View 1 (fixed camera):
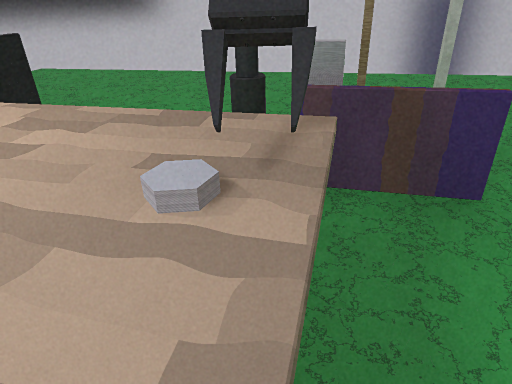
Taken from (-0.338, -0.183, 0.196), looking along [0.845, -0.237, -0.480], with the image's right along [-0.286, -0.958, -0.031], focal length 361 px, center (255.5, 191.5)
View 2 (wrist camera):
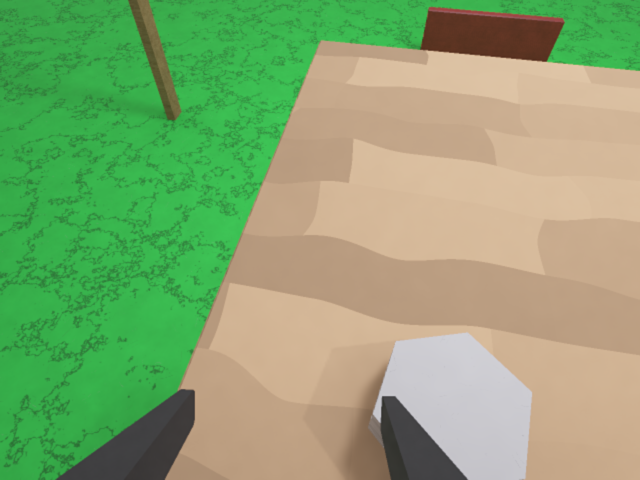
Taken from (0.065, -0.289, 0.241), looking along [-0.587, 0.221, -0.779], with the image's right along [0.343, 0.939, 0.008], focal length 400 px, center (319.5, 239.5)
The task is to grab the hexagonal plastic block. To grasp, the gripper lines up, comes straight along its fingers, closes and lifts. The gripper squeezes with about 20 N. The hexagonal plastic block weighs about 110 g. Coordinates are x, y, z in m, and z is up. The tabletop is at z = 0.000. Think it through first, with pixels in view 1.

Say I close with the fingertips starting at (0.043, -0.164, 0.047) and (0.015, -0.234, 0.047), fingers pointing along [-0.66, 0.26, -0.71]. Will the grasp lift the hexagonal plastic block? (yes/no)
Open fingertips: (141, 155) and (211, 156)
Their height above the table: 0.047 m
Way in: clear.
Between the pads: nothing. They close 0.022 m to the side of it.
Answer: no
